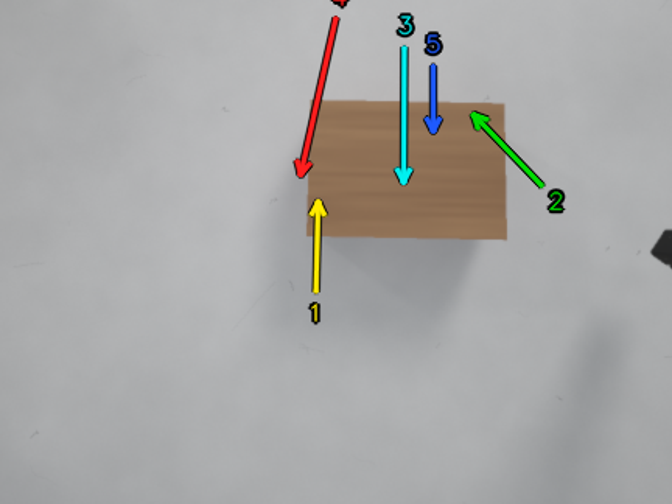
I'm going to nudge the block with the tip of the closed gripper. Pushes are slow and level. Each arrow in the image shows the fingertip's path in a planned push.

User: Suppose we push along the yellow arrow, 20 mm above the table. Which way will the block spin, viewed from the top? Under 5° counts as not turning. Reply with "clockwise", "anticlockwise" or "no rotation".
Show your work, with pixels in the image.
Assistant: The push goes from [316, 291] to [318, 201].
In the image, it goes mostly up.
The center of mass is at [402, 173].
The push's line passes left of the center of mass.
Pushing up, left of the center of mass, turns it clockwise.
Answer: clockwise
